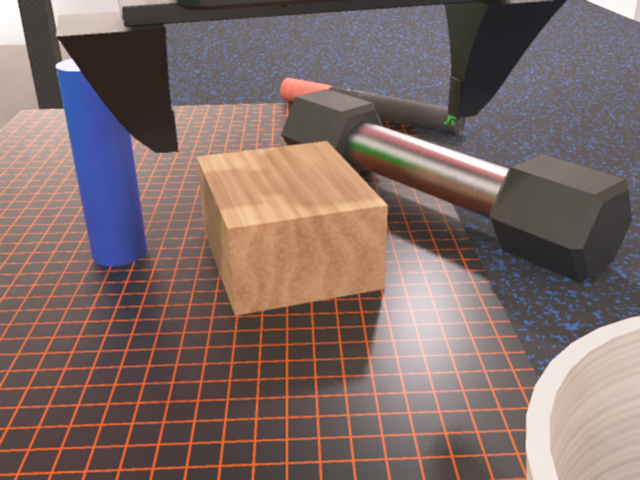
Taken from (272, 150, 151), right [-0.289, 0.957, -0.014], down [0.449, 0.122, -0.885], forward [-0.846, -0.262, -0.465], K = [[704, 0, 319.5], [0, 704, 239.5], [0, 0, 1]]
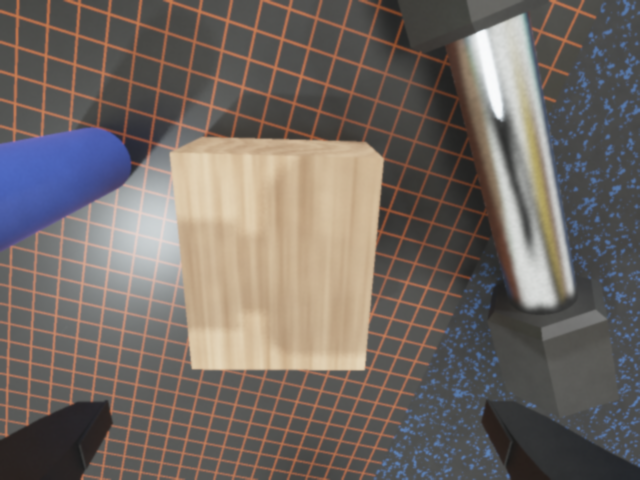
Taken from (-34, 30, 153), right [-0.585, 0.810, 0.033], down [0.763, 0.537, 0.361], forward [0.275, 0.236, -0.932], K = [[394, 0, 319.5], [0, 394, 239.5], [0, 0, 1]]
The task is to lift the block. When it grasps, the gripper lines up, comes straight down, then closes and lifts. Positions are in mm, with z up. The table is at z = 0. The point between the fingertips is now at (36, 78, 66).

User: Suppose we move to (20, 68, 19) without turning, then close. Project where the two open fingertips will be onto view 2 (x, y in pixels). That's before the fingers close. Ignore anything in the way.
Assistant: (162, 274) and (441, 277)

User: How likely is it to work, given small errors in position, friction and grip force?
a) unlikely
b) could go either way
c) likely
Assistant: c
